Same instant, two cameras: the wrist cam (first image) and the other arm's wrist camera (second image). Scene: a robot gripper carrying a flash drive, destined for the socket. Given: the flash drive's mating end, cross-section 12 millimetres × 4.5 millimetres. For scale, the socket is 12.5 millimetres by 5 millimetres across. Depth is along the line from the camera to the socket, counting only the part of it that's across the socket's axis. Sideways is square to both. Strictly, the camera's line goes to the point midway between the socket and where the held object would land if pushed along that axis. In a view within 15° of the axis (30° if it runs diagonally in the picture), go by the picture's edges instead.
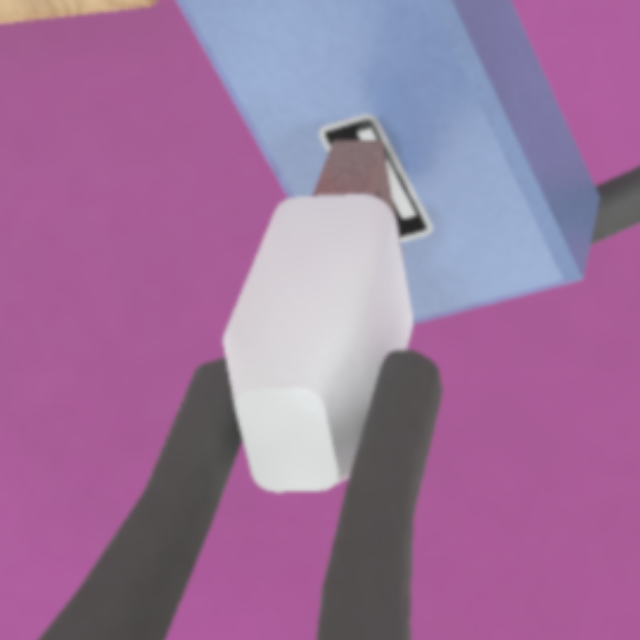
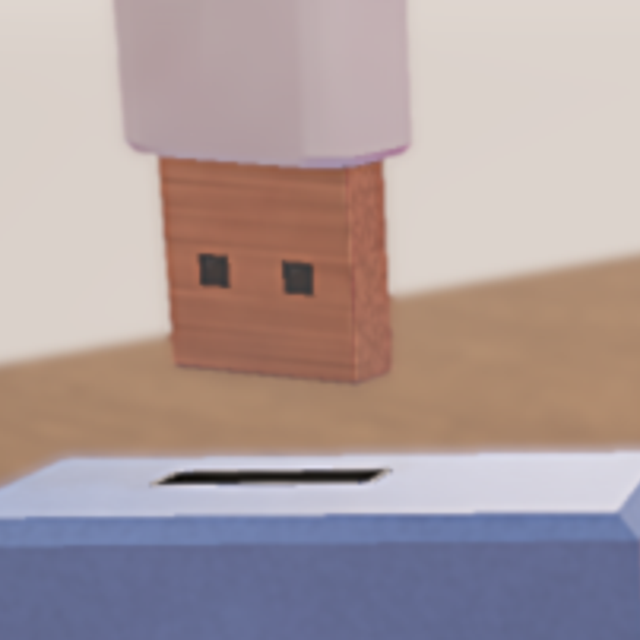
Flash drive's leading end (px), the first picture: [368, 200]
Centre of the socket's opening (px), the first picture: [376, 181]
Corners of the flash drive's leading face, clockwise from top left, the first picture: [331, 140], [382, 138], [403, 258], [355, 260]
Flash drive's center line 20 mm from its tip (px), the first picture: [328, 318]
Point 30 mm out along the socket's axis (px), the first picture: [304, 379]
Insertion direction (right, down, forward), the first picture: [0.07, -0.67, 0.74]
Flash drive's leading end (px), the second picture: [283, 370]
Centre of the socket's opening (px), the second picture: [272, 477]
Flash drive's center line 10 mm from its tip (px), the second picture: [272, 189]
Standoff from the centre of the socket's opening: 6.3 mm
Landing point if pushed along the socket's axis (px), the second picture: [293, 481]
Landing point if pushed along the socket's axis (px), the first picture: [382, 163]
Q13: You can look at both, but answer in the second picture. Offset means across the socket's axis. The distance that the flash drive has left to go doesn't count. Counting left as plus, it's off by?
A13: -1.2 mm
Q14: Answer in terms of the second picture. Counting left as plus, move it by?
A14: 1.2 mm
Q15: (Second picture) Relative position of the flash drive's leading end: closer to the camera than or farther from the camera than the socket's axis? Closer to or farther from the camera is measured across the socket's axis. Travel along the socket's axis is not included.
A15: Closer
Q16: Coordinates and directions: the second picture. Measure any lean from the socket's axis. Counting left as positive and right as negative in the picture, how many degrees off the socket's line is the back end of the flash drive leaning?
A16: -1.8°
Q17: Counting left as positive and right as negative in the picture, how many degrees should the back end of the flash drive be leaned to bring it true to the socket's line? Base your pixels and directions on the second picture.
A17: 1.8°
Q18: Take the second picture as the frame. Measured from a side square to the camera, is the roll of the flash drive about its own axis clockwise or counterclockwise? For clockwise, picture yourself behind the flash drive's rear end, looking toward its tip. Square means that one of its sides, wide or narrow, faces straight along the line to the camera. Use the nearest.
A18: Clockwise
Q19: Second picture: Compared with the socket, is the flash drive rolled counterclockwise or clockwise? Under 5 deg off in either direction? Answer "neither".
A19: Clockwise
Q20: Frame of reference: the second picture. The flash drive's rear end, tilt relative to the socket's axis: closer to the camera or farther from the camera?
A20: Closer
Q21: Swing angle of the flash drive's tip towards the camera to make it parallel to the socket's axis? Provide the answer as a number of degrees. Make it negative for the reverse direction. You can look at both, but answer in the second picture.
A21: 4.4
